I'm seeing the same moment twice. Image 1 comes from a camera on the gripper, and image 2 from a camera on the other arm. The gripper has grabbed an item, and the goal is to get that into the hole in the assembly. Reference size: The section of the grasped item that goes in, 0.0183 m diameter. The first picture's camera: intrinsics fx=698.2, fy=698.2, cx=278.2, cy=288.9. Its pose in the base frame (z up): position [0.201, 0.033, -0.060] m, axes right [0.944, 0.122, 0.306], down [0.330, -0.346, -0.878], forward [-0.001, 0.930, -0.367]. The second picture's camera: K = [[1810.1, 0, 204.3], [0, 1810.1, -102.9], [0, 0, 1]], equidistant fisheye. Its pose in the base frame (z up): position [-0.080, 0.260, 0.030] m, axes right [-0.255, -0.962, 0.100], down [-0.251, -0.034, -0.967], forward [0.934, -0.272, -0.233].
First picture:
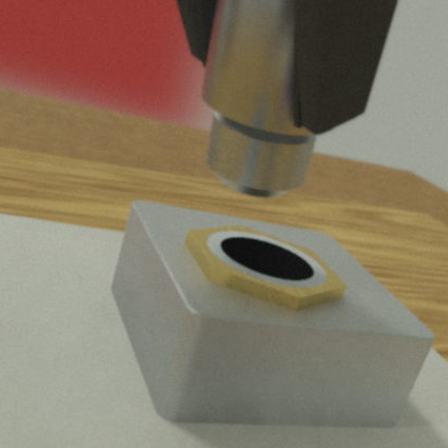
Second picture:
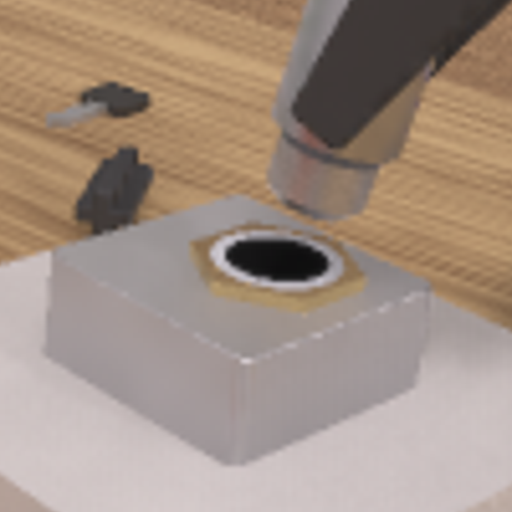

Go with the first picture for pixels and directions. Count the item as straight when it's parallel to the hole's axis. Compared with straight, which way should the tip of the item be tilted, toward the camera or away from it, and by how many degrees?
Toward the camera, 10°
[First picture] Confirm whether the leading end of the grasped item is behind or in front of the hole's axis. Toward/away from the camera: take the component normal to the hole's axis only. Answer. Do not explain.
in front
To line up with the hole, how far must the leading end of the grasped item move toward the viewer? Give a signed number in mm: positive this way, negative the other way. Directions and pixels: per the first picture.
-1.9
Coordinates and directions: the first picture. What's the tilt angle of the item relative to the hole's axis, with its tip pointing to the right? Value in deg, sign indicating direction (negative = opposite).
+4
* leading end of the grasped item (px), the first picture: [252, 180]
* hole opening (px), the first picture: [267, 257]
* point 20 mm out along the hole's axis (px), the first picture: [300, 159]
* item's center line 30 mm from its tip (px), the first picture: [291, 10]
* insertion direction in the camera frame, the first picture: [-0.31, 0.88, 0.37]
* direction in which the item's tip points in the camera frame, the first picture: [-0.22, 0.82, 0.53]
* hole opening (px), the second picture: [277, 259]
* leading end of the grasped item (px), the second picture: [311, 203]
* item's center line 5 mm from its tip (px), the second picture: [320, 178]
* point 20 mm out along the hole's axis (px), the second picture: [290, 155]
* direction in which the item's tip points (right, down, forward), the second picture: [-0.29, 0.93, 0.23]
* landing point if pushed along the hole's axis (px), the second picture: [301, 275]
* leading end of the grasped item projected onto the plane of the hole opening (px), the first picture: [231, 249]
